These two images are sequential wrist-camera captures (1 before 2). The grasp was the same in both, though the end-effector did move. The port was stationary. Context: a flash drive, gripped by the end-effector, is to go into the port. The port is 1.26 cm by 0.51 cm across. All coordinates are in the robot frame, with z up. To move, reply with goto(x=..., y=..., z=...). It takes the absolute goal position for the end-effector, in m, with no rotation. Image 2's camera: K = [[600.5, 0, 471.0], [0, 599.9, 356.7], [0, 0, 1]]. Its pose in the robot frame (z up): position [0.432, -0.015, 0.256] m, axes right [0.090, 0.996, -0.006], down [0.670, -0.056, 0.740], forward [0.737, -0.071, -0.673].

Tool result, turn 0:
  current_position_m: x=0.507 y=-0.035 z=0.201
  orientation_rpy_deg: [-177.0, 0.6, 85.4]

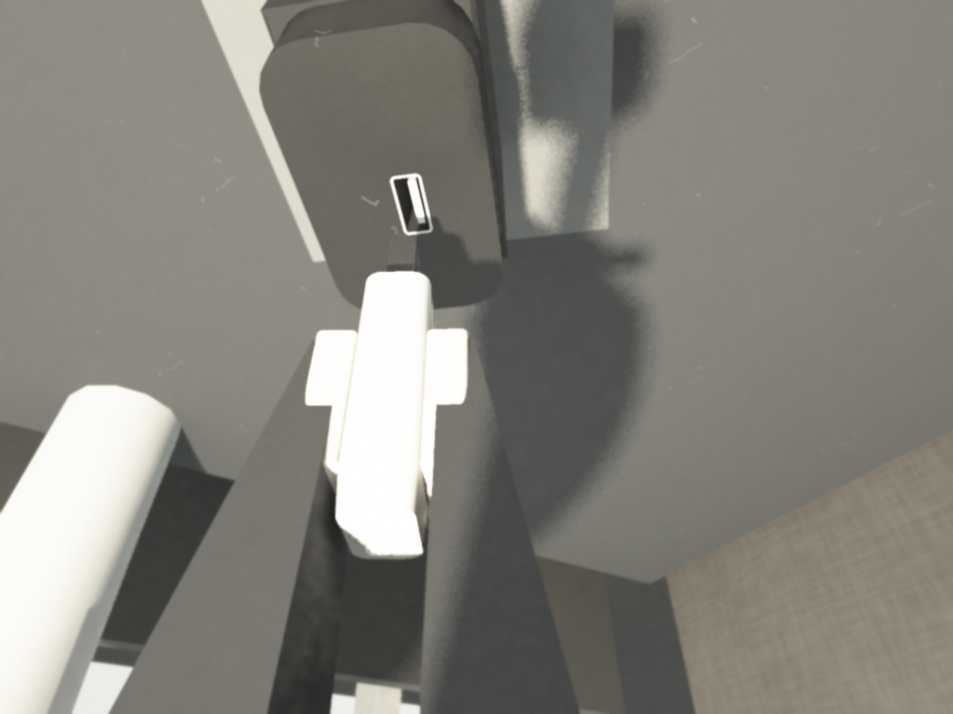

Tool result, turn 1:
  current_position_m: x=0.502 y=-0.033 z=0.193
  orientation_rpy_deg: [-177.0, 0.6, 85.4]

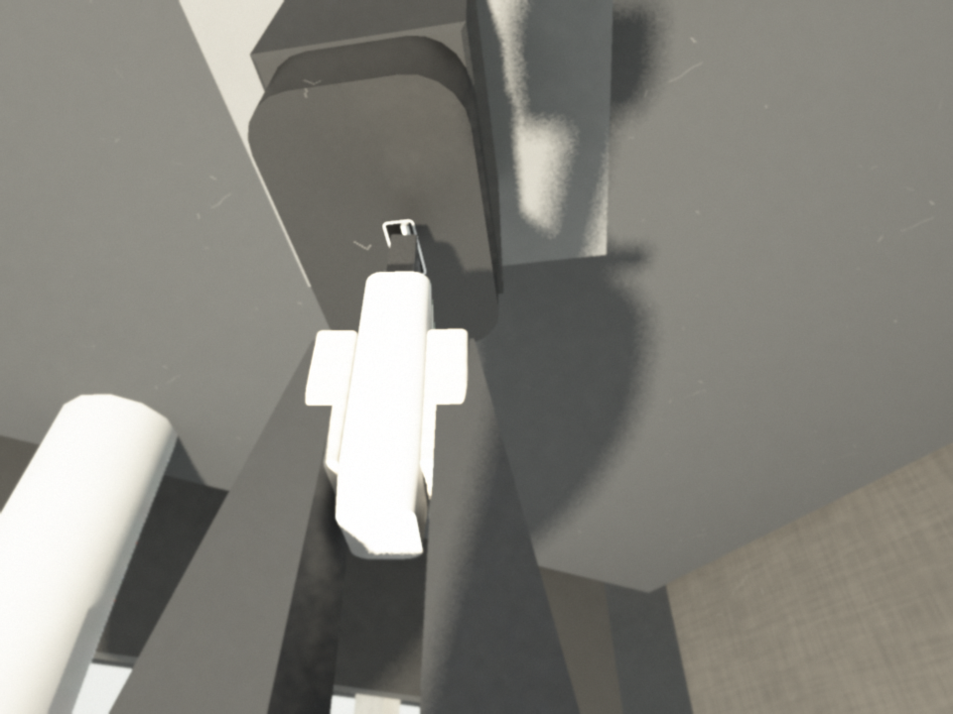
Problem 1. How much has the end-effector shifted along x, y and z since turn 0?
x=-0.005 y=0.002 z=-0.008
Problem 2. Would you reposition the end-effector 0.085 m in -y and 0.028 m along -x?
goto(x=0.474, y=-0.118, z=0.193)
